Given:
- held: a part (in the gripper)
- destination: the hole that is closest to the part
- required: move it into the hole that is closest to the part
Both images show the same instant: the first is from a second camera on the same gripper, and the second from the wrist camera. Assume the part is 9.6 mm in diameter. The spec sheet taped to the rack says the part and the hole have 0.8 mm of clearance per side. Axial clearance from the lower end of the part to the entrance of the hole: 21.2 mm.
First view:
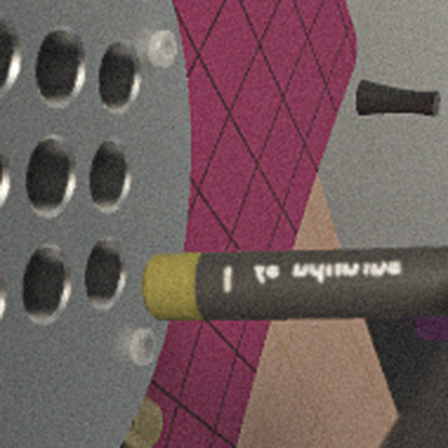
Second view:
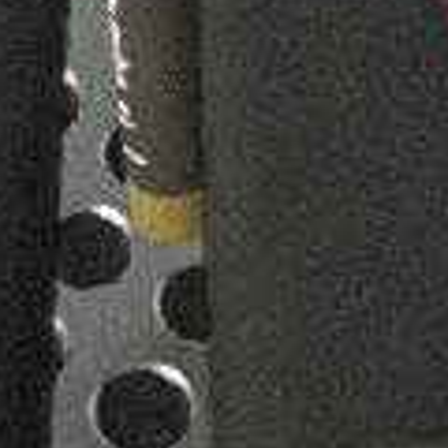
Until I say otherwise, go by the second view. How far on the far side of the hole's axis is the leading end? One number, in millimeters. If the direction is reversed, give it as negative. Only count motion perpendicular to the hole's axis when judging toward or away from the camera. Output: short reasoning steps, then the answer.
The second view: leading end at [176, 216], hole at [205, 300]
The first view: leading end at [152, 287], hole at [47, 284]
Let g be the gap along the axis, d the offset away from the second view's camera, and s the offset to the right in the second view
s ≈ -3.2 mm
In the second view it looks 9.4 mm out along the axis: 0.44 g + 0.9 d + 0.02 s = 9.4
In the first view it looks 15.4 mm out along the axis: 0.78 g + 0.47 d + 0.41 s = 15.4
Solving: g = 21.4 mm, d = 0.1 mm
Final answer: 0.1

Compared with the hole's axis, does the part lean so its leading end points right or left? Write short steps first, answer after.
Leading end at [176, 216]
20 mm back along its center line: [164, 90]
If it were straight, that would be at [173, 120]
The difference has a component of 9.5 px left
At about 10.04 px/mm, that's 9.5 / 10.04 = 0.9 mm
Its rear end leans asin(0.9 / 20) = 3° that way, so its leading end points right
Final answer: right

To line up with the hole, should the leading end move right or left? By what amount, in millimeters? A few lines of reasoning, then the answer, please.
Leading end at [176, 216], hole at [205, 300]
Gap along the axis ≈ 21.2 mm
Pushed straight in, it lands at [178, 299]
Its miss has a component of 26.8 px left
Scale that way ≈ 8.26 px/mm
Offset = 26.8 / 8.26 = 3.2 mm
Final answer: right, 3.2 mm

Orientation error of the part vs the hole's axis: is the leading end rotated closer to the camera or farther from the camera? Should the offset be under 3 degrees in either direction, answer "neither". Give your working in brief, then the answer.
If it were straight, the part would be seen about 29° from end-on
It's seen about 41° from end-on
Its rear end leans 41 - 29 = 12° farther from the camera, so its leading end points closer to the camera
Final answer: closer
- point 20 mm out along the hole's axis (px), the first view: [149, 305]
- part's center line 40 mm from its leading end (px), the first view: [422, 281]
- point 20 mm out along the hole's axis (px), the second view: [206, 223]
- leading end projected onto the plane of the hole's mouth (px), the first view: [42, 266]

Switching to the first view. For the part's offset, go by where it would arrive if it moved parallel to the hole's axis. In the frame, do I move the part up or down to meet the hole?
down

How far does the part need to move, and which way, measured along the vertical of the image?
2.6 mm toward the bottom

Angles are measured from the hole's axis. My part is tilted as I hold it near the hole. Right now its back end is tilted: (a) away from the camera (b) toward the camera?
a
